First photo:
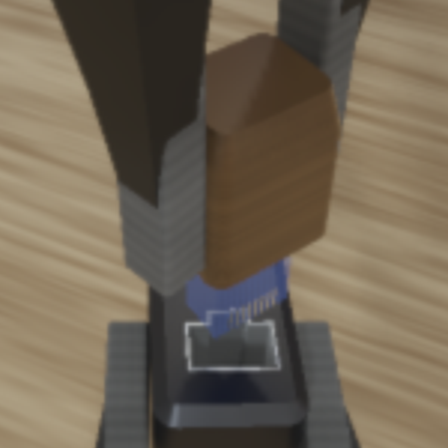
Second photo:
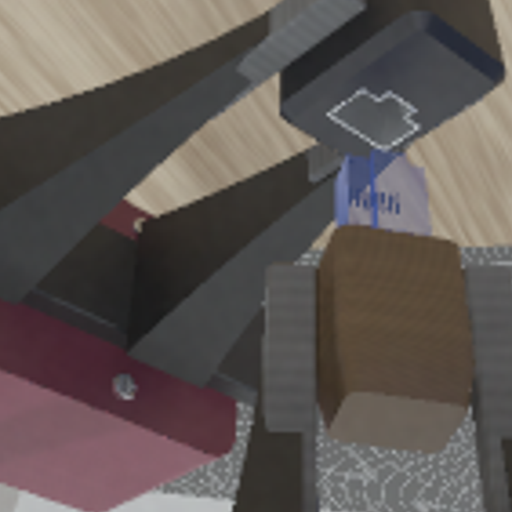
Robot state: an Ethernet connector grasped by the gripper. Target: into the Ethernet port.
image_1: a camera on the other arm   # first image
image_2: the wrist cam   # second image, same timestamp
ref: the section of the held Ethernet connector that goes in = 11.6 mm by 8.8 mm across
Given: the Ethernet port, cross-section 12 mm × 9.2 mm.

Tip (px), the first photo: [236, 301]
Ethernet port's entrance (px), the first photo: [231, 345]
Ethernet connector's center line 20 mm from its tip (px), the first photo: [241, 198]
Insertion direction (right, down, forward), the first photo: [0.00, 0.75, 0.66]
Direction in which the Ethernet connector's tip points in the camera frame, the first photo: [0.04, 0.75, 0.66]
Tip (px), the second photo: [379, 174]
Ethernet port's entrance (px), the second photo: [373, 120]
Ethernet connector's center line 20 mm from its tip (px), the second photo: [387, 292]
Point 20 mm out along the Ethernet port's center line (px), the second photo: [384, 229]
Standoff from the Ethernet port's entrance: 10.3 mm
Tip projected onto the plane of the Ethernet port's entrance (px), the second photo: [374, 120]
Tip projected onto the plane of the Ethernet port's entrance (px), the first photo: [231, 345]
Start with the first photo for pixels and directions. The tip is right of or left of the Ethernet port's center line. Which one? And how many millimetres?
0.0 mm
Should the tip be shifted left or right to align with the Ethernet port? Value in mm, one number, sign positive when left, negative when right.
0.0
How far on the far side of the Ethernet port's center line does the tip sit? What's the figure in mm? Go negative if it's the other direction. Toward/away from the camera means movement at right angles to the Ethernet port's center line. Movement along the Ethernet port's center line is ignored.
0.0
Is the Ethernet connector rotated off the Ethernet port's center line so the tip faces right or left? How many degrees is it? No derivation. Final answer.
2.4° right
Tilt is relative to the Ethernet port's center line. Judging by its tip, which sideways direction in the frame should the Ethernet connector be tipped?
Left
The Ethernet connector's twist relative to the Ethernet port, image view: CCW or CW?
CCW
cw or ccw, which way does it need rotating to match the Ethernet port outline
cw
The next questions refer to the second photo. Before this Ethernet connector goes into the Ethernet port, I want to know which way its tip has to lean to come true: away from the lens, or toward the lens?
Toward the lens
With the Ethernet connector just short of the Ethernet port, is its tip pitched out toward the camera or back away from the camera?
Back away from the camera
